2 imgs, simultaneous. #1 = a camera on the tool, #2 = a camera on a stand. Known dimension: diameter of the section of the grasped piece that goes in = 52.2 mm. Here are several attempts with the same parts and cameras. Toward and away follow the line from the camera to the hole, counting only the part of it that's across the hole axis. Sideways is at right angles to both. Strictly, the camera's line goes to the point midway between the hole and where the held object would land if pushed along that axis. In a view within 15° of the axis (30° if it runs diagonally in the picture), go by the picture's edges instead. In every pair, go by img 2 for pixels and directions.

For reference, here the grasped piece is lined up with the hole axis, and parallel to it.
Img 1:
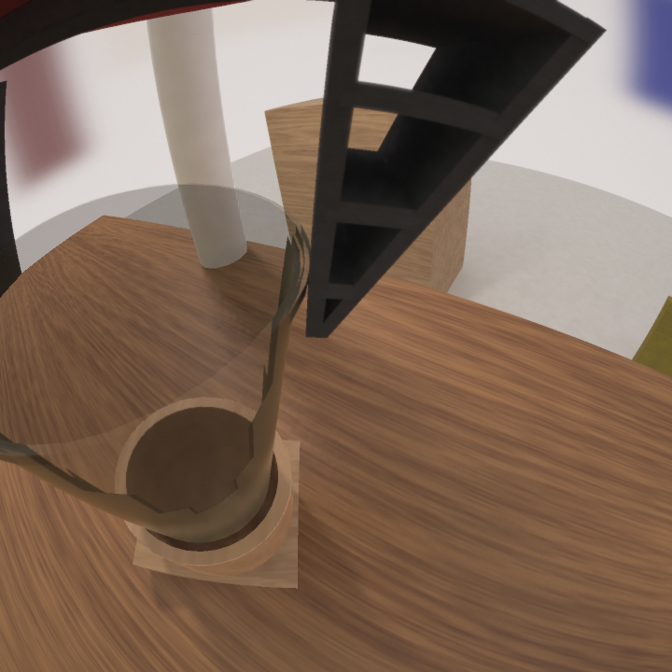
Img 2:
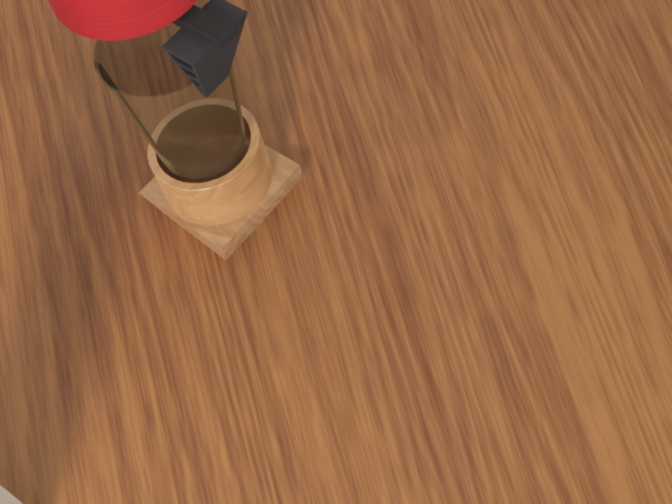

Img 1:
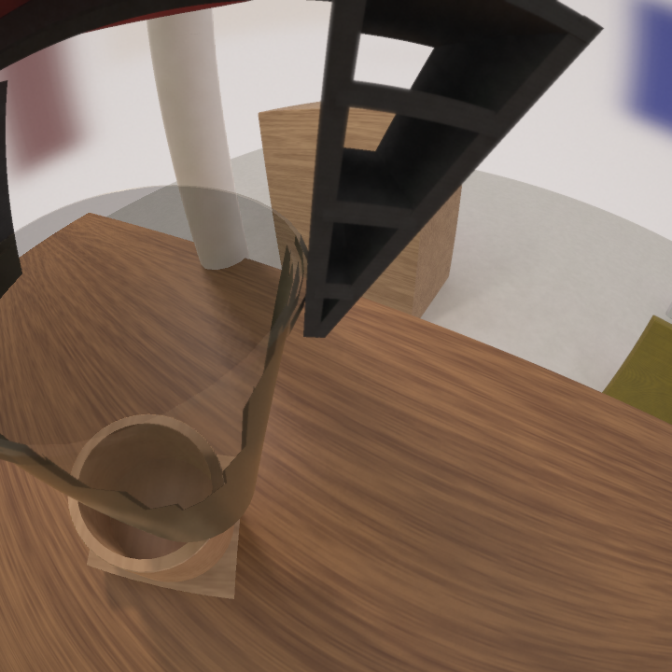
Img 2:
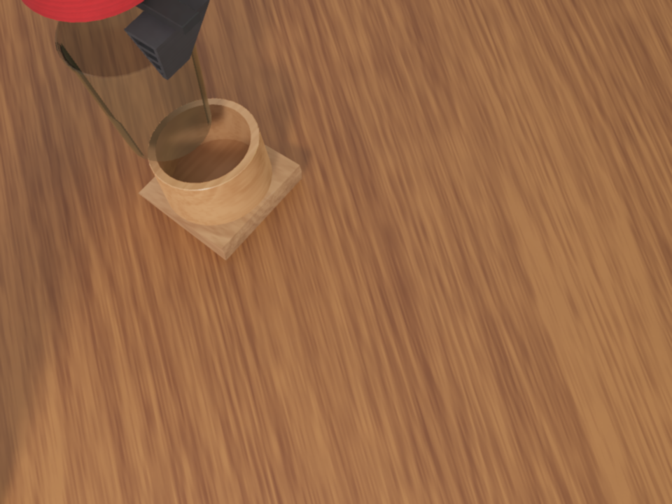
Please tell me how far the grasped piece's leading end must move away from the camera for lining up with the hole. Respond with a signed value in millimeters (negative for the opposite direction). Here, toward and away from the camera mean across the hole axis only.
-14.8
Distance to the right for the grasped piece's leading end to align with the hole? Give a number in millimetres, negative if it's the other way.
14.5
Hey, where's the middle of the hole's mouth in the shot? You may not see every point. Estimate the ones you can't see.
[203, 142]
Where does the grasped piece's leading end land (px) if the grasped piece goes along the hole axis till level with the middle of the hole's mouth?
[172, 135]
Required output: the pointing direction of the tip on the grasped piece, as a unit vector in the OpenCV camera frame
[0.15, 0.52, 0.84]
